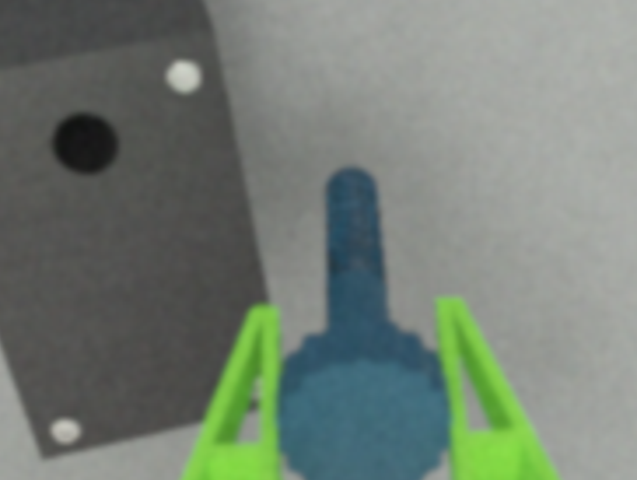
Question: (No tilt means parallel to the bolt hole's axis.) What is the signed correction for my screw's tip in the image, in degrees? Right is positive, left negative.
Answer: -10°
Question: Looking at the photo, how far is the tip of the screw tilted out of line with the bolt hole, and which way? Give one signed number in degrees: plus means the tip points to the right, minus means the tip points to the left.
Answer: 10°
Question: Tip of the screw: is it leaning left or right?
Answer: Right.
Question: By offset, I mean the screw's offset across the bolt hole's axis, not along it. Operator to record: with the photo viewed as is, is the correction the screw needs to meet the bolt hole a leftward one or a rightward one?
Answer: Leftward
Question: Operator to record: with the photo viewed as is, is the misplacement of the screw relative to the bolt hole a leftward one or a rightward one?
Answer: Rightward
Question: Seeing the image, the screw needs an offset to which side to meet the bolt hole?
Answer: The left
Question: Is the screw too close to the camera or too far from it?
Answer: Too far
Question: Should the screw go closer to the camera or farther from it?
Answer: Closer
